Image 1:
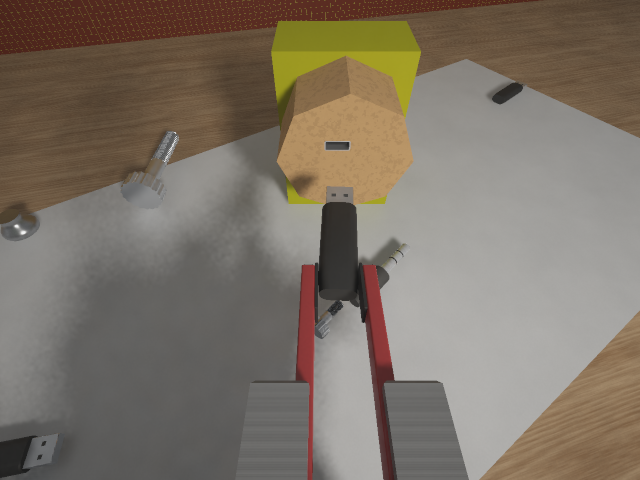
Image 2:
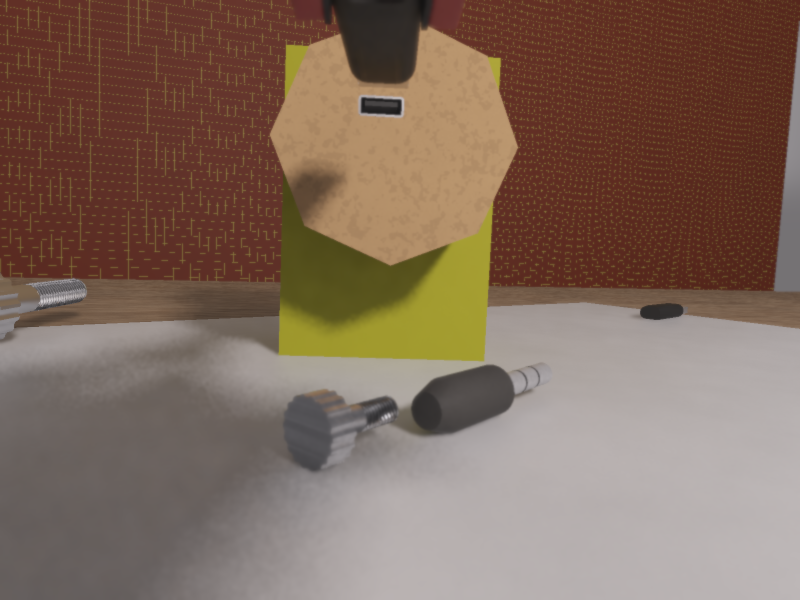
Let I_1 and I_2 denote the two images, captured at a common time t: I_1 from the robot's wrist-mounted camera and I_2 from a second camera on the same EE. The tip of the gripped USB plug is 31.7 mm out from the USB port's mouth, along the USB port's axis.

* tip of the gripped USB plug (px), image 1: (339, 189)
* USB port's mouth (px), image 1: (337, 145)
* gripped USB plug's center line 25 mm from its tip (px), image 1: (338, 232)
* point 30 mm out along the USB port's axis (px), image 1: (339, 185)
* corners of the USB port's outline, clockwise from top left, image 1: (325, 141), (349, 141), (348, 149), (325, 149)
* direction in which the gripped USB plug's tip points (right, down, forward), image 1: [0.05, -0.79, 0.61]
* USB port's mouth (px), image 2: (381, 106)
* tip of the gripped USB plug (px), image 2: (383, 78)
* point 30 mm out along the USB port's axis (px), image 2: (384, 76)
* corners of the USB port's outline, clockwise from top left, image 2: (360, 96), (402, 99), (401, 115), (360, 113)
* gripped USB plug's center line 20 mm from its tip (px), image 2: (381, 49)
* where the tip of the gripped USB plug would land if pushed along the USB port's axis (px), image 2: (381, 109)
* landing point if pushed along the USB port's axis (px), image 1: (337, 147)
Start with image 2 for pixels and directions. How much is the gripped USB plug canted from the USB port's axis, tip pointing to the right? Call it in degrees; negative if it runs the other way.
3
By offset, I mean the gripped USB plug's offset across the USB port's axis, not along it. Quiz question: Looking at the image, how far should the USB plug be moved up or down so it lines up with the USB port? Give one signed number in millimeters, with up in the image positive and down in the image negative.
+0.9 mm
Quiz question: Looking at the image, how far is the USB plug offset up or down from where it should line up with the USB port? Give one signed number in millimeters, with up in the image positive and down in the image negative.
-0.9 mm
